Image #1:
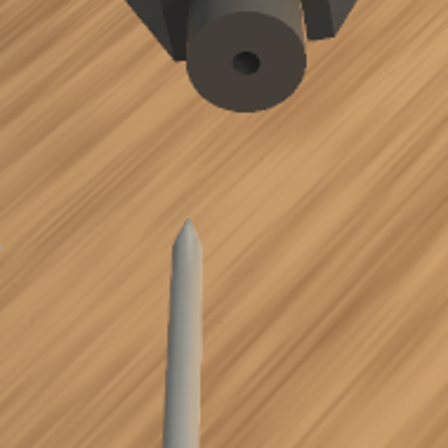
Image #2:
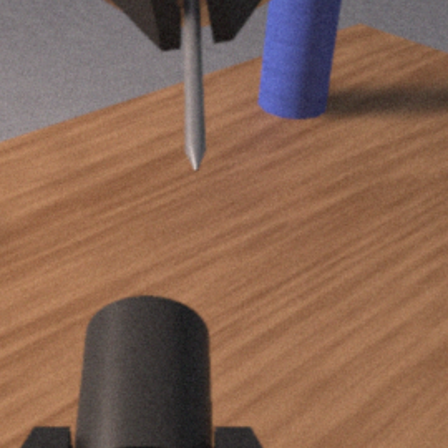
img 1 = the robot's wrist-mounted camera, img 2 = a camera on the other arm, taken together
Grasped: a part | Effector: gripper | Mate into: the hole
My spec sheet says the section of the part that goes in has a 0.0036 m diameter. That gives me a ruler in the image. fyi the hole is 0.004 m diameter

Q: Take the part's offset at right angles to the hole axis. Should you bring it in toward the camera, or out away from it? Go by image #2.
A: Out away from it
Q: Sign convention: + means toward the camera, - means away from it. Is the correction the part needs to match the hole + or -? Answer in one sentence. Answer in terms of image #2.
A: The correction is -.
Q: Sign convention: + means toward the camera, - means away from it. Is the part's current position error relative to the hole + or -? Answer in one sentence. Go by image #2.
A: The error is +.
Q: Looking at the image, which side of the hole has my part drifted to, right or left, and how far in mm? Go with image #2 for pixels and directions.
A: Right, 7.3 mm
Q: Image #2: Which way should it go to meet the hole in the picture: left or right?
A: Left
